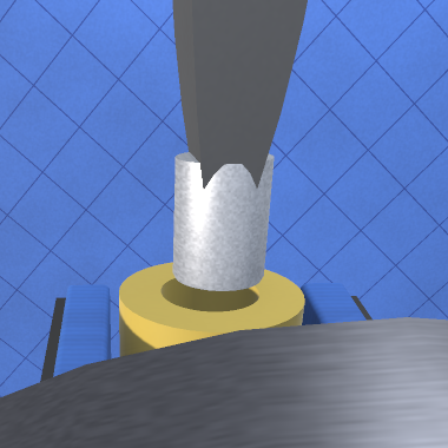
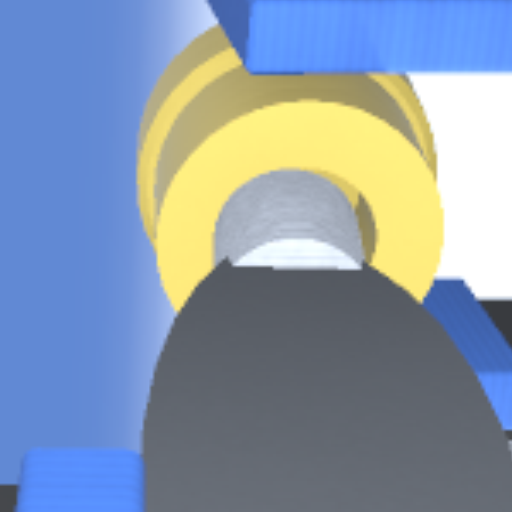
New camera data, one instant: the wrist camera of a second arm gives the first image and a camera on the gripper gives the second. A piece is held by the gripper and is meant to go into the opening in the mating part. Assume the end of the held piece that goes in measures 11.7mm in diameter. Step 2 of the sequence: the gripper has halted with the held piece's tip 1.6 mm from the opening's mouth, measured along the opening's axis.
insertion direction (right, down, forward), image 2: [0.05, -0.53, 0.85]
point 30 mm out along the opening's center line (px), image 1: (224, 36)
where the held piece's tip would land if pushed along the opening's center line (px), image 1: (216, 287)
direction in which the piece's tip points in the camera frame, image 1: [0.02, 0.92, 0.40]
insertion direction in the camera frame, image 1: [0.02, 0.90, 0.43]
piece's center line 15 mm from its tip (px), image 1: (223, 158)
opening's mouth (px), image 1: (209, 291)
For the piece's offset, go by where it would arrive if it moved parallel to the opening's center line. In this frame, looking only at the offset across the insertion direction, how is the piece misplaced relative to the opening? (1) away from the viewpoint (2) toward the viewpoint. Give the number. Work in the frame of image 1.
1
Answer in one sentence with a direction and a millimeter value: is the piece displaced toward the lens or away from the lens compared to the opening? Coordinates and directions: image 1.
It is displaced 1.5 mm away from the lens.
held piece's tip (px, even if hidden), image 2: (285, 235)
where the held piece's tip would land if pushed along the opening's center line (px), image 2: (284, 228)
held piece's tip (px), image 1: (217, 276)
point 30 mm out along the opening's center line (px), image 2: (335, 408)
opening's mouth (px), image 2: (299, 242)
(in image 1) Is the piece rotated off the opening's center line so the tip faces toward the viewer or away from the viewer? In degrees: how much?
toward, 2.1 deg
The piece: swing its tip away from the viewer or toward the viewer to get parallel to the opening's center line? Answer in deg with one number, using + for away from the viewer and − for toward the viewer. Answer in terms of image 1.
2.1
